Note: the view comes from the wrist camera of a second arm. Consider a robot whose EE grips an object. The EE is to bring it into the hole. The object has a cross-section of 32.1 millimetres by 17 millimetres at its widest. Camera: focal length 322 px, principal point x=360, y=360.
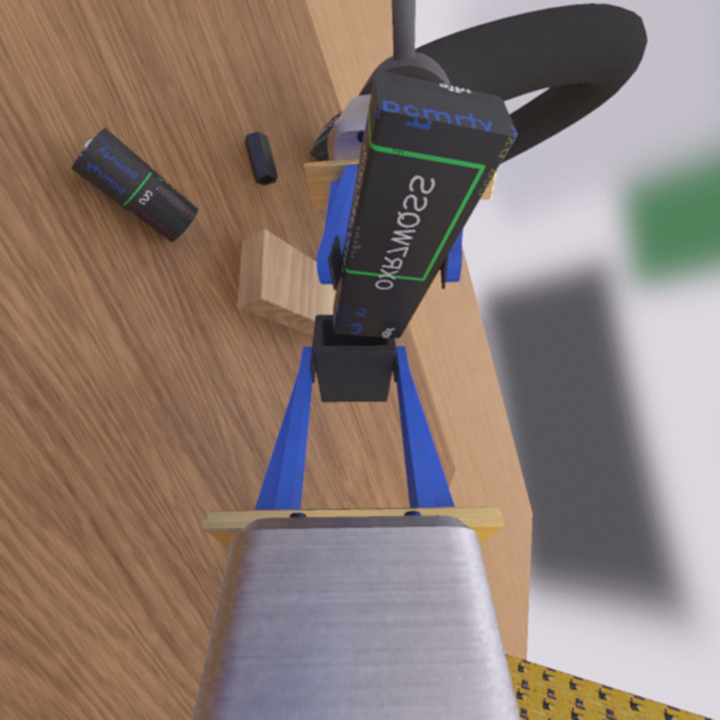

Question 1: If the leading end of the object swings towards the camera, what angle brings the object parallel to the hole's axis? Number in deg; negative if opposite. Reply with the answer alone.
9
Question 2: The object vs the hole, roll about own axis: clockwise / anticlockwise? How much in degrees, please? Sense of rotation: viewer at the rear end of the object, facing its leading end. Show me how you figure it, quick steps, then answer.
Across its leading end, its midline runs from x=333, y=317 to x=400, y=323
Matched to the hole, that would run from x=333, y=316 to x=400, y=323
So it's rolled about 1° anticlockwise
Answer: Anticlockwise, 1°
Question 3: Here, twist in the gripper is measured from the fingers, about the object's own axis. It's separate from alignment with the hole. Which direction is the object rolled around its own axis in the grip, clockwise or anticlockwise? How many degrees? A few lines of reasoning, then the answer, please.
Across its leading end, its midline runs from x=333, y=317 to x=400, y=323
Square in the fingers, that would run from x=333, y=314 to x=400, y=326
So it's rolled about 7° anticlockwise
Answer: Anticlockwise, 7°
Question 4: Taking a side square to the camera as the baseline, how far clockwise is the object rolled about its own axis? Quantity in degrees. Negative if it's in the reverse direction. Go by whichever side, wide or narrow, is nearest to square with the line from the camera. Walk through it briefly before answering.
Across its leading end, its midline runs from x=333, y=317 to x=400, y=323
Square to the camera, that would run from x=334, y=308 to x=399, y=332
So it's rolled about 18° anticlockwise
Answer: -18
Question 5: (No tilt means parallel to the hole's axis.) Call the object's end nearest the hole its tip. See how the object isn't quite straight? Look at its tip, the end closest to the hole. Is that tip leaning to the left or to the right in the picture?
Left
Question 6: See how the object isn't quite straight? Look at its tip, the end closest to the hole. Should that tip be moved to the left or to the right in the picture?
Right
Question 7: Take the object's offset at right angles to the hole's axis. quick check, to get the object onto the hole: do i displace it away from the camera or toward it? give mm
away from the camera, 1.3 mm
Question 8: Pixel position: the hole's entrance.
x=354, y=332
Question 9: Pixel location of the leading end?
x=367, y=320
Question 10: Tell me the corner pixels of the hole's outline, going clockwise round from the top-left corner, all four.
x=322, y=319, x=385, y=319, x=388, y=345, x=320, y=346
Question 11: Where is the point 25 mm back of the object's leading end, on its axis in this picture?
x=379, y=285
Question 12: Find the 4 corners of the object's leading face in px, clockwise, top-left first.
x=333, y=302, x=398, y=308, x=401, y=338, x=332, y=333
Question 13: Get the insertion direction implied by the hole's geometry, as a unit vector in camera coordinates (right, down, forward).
[-0.01, 0.59, 0.81]
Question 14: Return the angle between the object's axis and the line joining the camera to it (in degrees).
36°
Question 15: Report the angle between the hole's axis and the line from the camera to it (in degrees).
41°
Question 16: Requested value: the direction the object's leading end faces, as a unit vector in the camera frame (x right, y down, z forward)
[-0.18, 0.44, 0.88]
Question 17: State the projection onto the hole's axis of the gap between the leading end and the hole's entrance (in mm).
9.9 mm
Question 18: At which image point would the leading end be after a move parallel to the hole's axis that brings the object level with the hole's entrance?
x=366, y=334
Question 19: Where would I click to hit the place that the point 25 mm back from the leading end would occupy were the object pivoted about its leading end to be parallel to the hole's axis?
x=369, y=277
